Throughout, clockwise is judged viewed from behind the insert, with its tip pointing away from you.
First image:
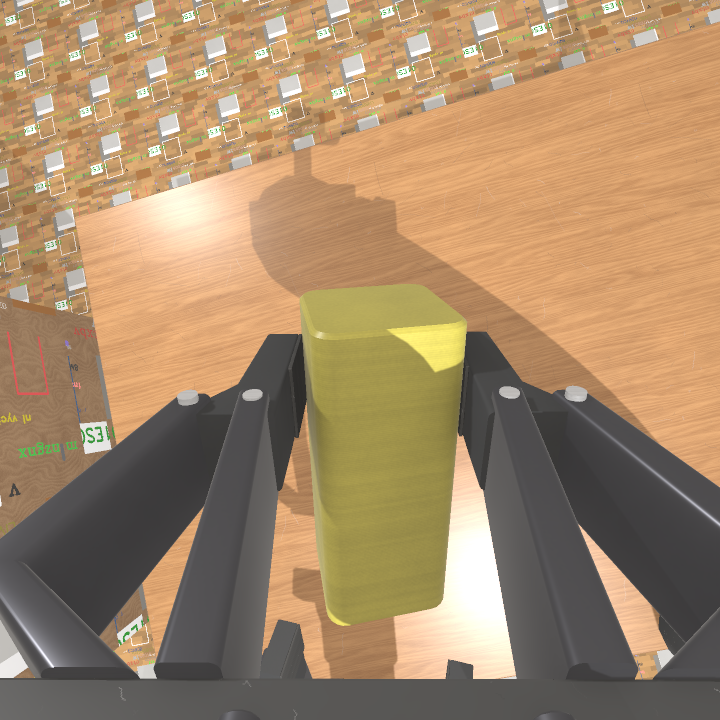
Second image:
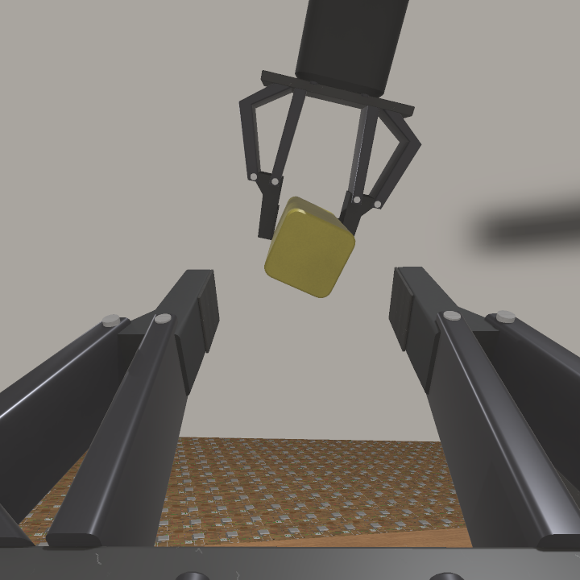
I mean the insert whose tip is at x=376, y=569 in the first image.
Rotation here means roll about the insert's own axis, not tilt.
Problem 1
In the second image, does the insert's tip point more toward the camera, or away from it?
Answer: toward
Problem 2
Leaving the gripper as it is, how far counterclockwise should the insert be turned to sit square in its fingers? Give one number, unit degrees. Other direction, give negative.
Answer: -13
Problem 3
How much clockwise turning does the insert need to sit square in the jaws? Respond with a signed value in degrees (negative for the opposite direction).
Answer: 13
